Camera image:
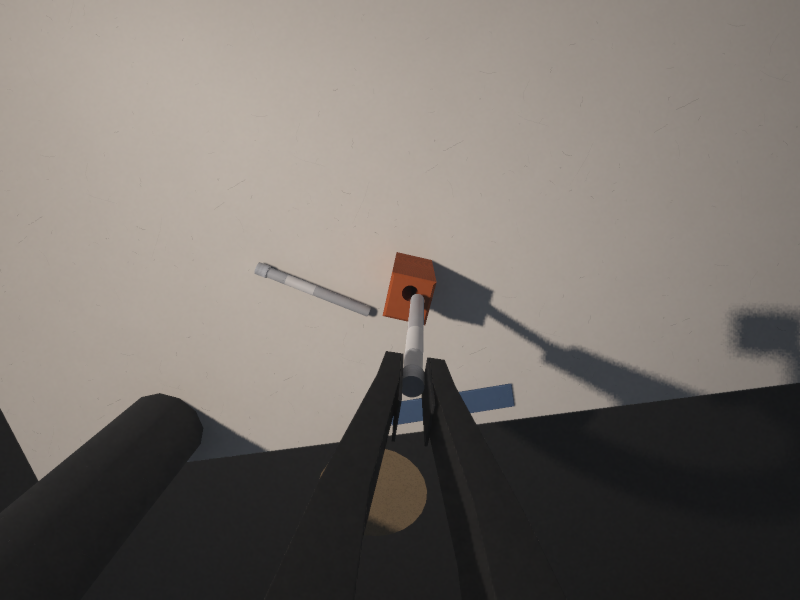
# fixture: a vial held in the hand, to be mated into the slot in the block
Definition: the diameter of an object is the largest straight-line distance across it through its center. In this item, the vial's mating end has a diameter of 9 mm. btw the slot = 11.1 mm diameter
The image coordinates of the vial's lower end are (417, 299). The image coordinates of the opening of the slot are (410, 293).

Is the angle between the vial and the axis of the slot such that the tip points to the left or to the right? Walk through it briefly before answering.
Tip at (417, 299)
50 mm back along its center line: (415, 333)
If it were straight, that would be at (418, 327)
The difference has a component of 3.2 px to the left
At about 1.85 px/mm, that's 3.2 / 1.85 = 1.7 mm
Its rear end leans asin(1.7 / 50) = 2° that way, so its tip points to the right
Answer: Right
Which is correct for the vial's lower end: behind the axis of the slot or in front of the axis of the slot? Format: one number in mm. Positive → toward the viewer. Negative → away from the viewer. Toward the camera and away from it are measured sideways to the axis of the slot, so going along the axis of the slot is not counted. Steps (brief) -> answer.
Tip at (417, 299), slot at (410, 293)
Gap along the axis ≈ 3.7 mm
Pushed straight in, it lands at (417, 298)
Its miss has a component of 4.6 px away from the viewer
Scale that way ≈ 1.43 px/mm
Offset = 4.6 / 1.43 = 3.2 mm
Answer: -3.2
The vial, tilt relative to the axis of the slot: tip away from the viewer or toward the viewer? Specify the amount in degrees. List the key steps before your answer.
Tip at (417, 299)
50 mm back along its center line: (415, 333)
If it were straight, that would be at (418, 327)
The difference has a component of 6.0 px away from the viewer
At about 1.72 px/mm, that's 6.0 / 1.72 = 3.5 mm
Its rear end leans asin(3.5 / 50) = 4° that way, so its tip points toward the viewer
Answer: Toward, 4°
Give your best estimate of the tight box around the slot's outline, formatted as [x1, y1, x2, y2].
[401, 285, 418, 301]
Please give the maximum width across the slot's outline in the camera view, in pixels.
17 px
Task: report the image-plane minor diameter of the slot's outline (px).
16 px
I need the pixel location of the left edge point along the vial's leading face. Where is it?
(411, 299)
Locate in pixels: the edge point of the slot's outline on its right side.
(418, 293)
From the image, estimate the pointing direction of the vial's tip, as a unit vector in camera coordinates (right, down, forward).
[0.06, -0.36, 0.93]
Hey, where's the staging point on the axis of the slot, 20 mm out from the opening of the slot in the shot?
(409, 302)
